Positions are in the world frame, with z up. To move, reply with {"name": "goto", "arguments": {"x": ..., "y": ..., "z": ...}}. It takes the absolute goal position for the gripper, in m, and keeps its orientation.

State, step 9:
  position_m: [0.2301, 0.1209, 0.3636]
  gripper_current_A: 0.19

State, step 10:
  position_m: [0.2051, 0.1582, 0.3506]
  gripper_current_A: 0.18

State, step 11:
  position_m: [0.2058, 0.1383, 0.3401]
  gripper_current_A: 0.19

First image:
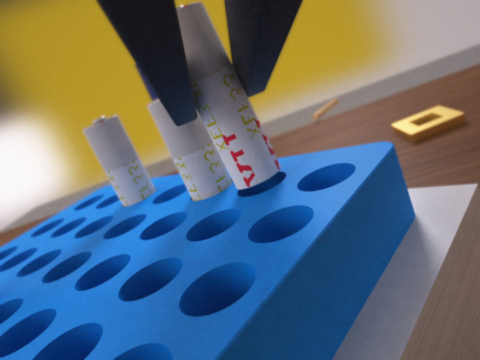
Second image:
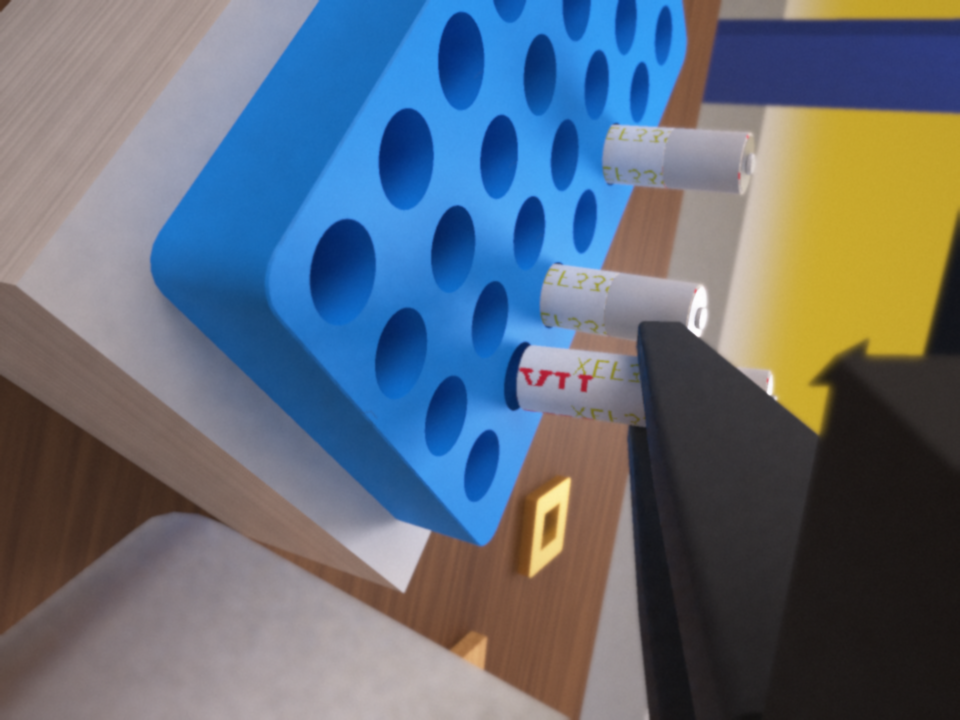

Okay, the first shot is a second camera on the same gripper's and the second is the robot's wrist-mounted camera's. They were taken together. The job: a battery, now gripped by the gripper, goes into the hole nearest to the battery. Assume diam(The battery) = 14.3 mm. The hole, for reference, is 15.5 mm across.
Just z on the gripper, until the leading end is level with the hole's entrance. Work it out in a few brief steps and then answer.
Now at [0.2058, 0.1383, 0.3401]
Move by [0.0000, 0.0000, -0.0017]
x: 0.2058 + 0.0000 = 0.2058
y: 0.1383 + 0.0000 = 0.1383
z: 0.3401 - 0.0017 = 0.3384
Answer: {"name": "goto", "arguments": {"x": 0.2058, "y": 0.1383, "z": 0.3384}}
